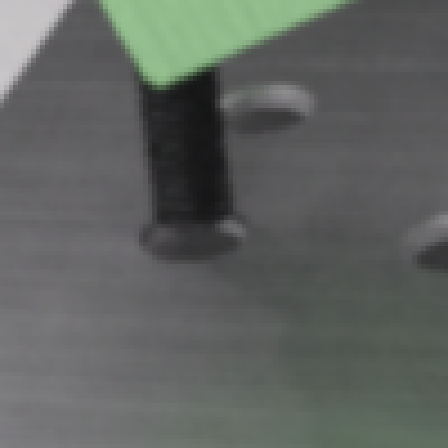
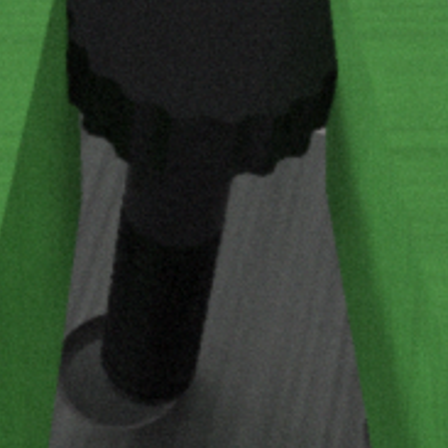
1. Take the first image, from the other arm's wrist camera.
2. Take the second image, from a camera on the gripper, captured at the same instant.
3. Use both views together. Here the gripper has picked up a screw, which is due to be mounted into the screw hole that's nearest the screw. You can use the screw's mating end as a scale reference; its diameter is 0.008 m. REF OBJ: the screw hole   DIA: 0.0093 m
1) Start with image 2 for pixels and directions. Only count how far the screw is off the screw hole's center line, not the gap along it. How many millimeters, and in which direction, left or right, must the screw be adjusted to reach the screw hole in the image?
2 mm, left

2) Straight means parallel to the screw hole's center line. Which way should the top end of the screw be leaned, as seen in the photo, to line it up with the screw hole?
Left
